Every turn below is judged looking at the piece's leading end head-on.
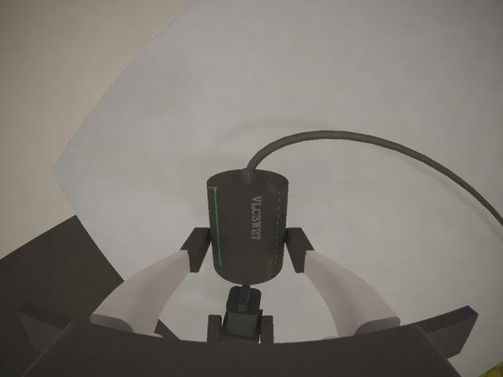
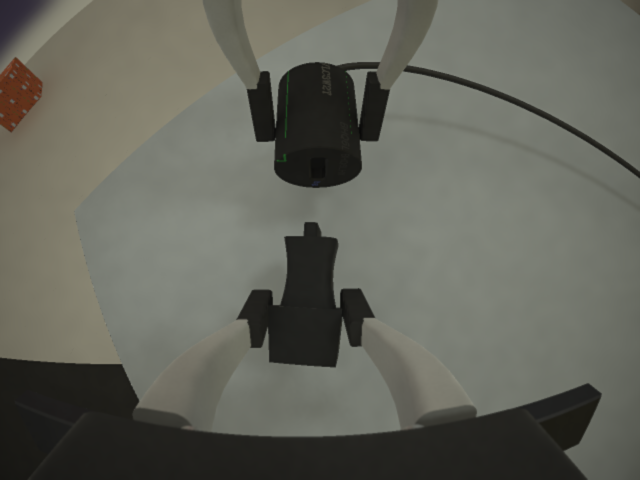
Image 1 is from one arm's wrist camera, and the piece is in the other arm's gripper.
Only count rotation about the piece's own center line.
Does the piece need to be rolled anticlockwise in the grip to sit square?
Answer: Yes
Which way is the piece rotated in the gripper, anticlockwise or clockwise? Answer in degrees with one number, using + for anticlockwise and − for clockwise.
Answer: -7
